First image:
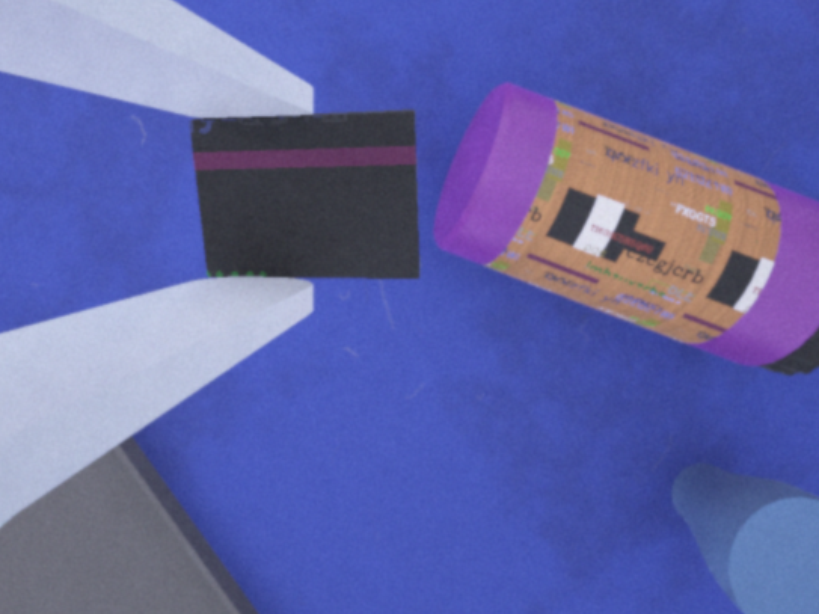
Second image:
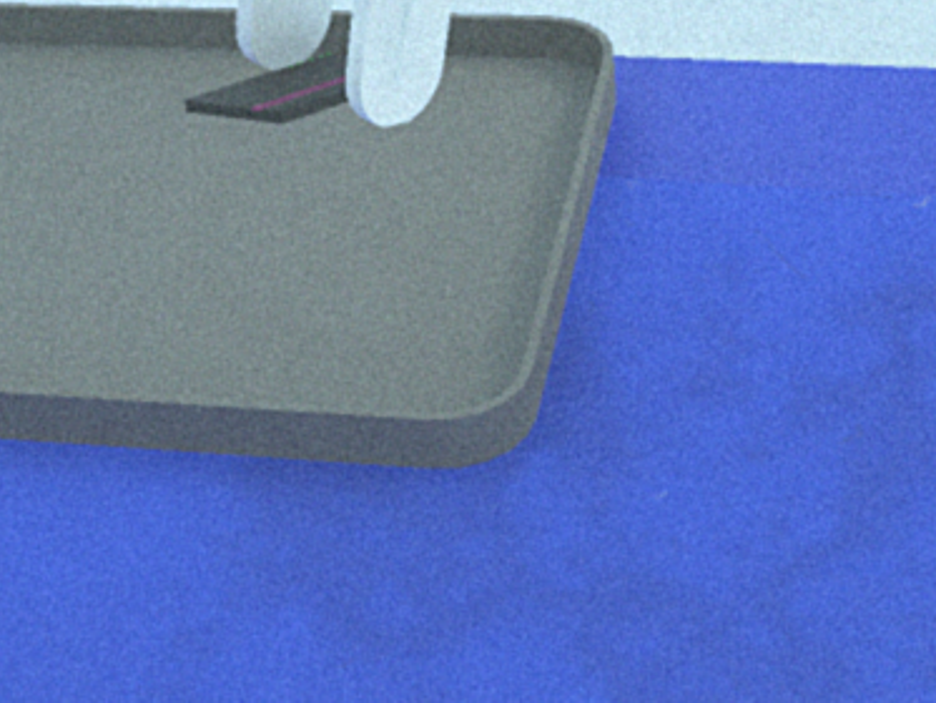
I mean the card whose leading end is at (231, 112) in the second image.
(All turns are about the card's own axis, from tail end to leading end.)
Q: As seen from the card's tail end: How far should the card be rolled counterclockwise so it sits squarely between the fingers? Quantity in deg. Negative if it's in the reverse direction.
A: 16

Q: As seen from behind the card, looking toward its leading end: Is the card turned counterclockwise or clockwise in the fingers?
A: clockwise
